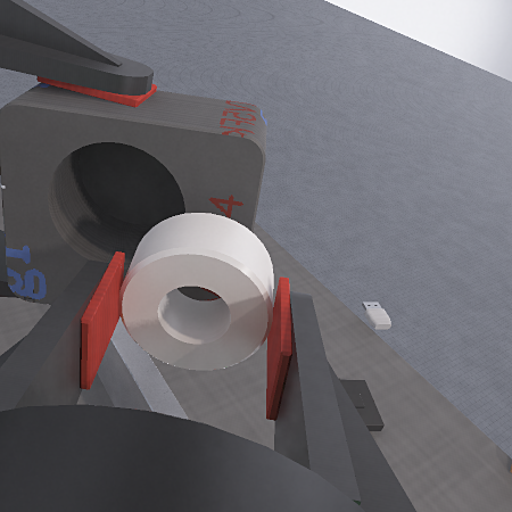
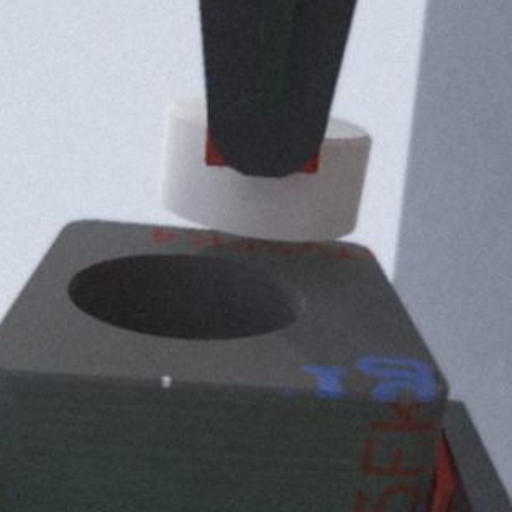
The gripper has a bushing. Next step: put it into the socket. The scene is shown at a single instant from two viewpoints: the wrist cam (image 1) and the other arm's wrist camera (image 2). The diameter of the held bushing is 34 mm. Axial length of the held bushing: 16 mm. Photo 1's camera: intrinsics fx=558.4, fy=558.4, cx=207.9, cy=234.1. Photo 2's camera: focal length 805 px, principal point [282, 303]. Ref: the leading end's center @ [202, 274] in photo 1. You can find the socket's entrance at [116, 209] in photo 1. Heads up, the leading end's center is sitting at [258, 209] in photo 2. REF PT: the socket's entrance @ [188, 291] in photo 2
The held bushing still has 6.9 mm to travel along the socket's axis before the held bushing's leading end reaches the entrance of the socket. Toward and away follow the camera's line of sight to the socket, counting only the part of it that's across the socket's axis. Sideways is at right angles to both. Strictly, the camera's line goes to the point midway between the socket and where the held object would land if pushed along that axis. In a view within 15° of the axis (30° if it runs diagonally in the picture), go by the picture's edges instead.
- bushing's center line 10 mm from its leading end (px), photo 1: [197, 299]
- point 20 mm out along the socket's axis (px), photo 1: [92, 249]
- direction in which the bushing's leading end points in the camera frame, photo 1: [0.11, -0.51, 0.86]
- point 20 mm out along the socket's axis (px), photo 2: [198, 154]
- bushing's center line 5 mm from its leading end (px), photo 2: [262, 181]
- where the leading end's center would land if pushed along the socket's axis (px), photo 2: [254, 248]
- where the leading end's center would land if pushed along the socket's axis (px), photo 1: [205, 259]
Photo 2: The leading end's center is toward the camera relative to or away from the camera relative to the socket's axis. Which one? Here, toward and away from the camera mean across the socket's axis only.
away
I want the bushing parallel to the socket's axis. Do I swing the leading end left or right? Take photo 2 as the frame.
right
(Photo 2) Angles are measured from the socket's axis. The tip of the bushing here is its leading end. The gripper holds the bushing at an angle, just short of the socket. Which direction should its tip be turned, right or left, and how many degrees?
Right, 3 degrees
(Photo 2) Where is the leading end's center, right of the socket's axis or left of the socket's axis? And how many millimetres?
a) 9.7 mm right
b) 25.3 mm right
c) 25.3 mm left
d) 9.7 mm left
a
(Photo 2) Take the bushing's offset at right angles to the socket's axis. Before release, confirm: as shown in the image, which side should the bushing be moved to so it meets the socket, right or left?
Left
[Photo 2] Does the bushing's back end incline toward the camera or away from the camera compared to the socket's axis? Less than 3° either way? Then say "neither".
neither
